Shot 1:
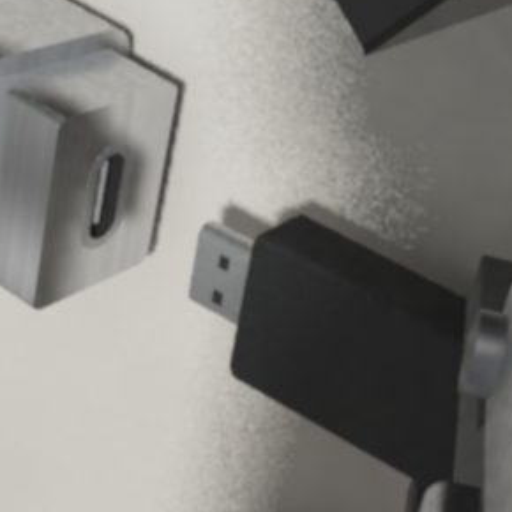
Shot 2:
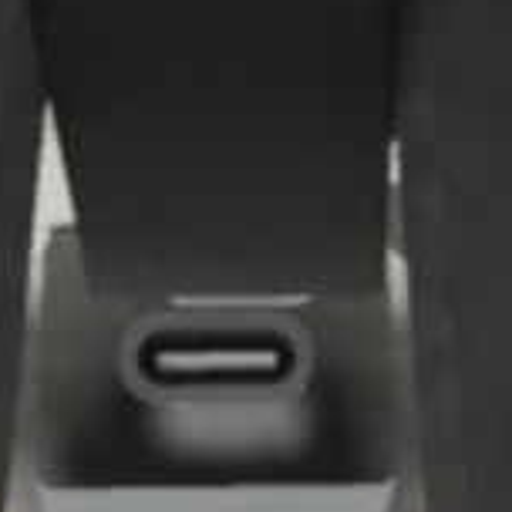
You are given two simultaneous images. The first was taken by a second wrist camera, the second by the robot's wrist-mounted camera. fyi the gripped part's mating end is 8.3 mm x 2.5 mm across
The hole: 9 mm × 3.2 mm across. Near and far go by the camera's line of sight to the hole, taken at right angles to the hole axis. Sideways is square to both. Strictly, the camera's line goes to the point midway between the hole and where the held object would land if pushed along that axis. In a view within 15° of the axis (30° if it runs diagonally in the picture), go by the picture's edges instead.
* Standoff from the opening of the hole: 11 mm

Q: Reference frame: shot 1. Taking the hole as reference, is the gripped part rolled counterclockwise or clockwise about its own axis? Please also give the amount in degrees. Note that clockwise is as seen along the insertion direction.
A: 0.7° clockwise
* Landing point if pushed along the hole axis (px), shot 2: (238, 339)
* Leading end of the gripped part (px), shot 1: (200, 259)
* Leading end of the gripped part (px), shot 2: (240, 282)
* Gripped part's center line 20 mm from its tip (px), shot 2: (229, 142)
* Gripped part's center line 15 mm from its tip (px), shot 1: (336, 333)
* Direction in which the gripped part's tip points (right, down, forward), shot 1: [-0.86, -0.40, 0.31]

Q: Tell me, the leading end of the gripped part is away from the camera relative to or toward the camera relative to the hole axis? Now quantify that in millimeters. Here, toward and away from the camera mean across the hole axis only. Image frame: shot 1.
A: 2 mm away

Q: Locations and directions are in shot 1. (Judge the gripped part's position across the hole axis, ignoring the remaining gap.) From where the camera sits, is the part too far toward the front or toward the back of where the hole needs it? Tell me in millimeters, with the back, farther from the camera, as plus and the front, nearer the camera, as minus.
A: +2 mm
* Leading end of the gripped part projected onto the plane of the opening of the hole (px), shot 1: (112, 205)
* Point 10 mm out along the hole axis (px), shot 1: (188, 247)
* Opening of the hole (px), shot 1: (106, 196)
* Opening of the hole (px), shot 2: (216, 357)
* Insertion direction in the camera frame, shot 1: [-0.84, -0.44, 0.33]
